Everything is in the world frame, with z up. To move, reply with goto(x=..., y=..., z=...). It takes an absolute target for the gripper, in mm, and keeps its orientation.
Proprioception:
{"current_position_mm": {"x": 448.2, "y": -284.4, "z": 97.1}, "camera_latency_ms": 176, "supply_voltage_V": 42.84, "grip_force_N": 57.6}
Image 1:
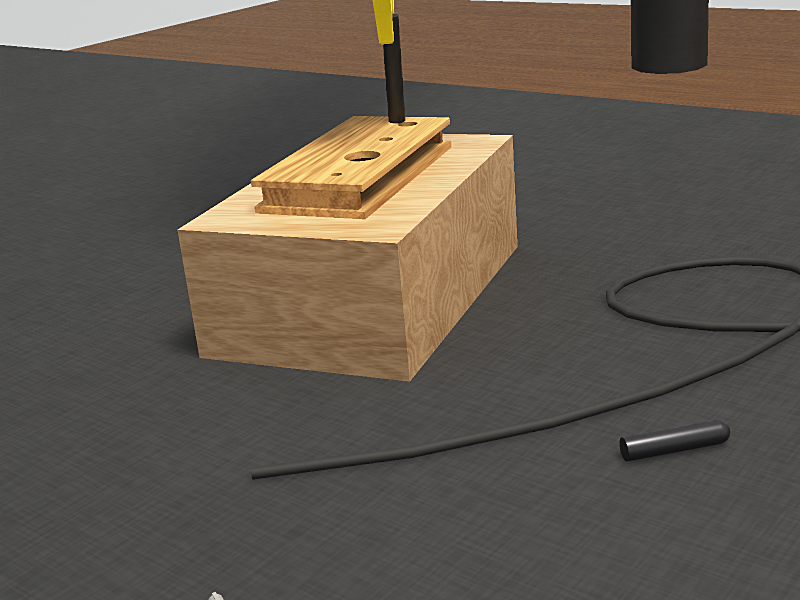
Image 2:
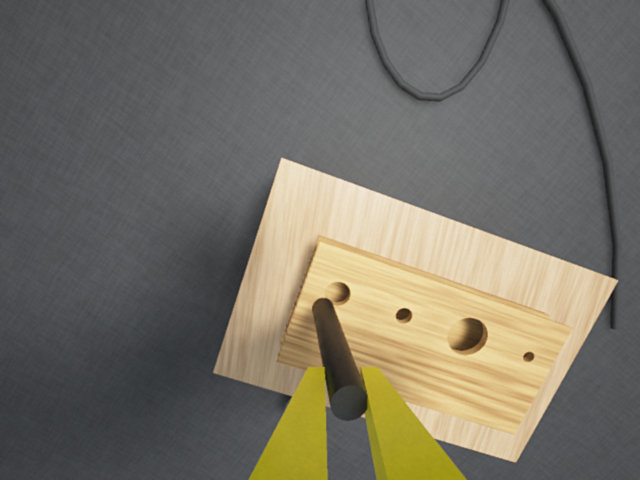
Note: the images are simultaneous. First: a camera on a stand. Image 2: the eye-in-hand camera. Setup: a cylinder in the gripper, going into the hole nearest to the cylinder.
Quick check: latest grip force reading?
57.6 N
